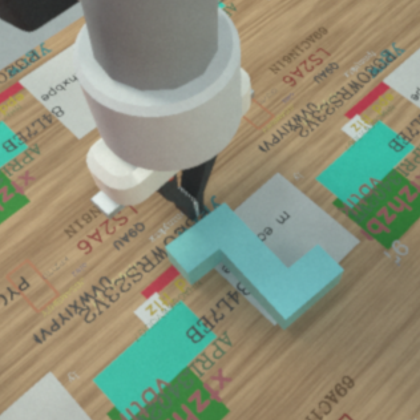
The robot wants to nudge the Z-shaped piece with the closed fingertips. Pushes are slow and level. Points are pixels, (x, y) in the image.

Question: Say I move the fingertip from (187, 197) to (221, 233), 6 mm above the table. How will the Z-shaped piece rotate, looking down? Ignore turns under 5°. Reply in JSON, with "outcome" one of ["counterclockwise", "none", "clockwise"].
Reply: {"outcome": "none"}
